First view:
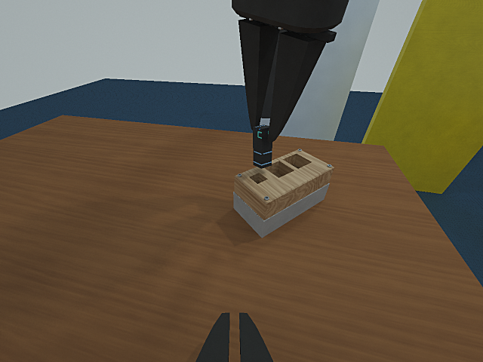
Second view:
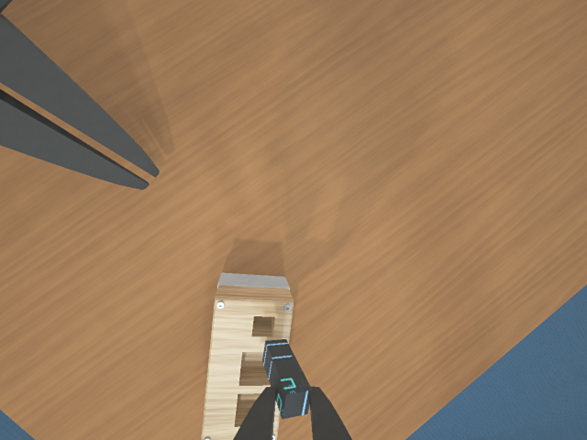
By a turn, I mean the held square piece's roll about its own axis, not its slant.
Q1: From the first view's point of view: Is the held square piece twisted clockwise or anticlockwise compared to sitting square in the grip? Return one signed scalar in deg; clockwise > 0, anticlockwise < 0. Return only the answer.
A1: 10
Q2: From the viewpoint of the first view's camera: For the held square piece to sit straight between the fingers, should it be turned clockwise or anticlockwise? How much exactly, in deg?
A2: Anticlockwise, 10°
